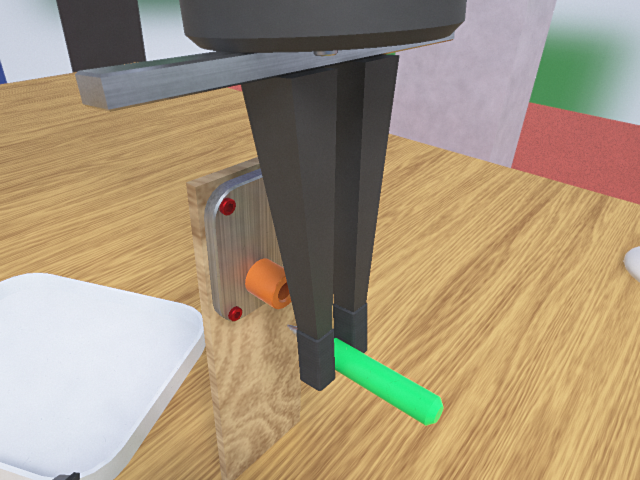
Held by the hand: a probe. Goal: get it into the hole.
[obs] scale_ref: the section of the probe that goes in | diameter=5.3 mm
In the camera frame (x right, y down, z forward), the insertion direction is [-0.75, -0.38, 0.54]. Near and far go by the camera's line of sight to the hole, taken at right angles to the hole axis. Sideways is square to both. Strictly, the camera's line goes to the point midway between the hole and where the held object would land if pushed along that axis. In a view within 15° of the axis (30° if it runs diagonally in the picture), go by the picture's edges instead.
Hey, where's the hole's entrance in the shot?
[286, 291]
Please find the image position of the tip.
[287, 325]
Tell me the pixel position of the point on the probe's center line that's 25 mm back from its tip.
[341, 357]
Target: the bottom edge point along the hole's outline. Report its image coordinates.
[280, 300]
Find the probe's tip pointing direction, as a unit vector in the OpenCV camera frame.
[-0.76, -0.34, 0.55]
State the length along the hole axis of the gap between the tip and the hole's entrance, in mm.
2.1
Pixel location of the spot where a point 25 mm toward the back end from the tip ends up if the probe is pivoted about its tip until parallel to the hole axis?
[340, 359]
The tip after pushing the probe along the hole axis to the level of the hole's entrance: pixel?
[283, 322]
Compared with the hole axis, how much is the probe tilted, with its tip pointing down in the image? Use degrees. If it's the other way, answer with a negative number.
2
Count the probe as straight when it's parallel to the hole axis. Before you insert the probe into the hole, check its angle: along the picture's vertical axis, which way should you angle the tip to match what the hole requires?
Up
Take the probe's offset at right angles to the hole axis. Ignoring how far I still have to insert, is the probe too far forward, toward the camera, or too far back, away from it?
It's too far back.
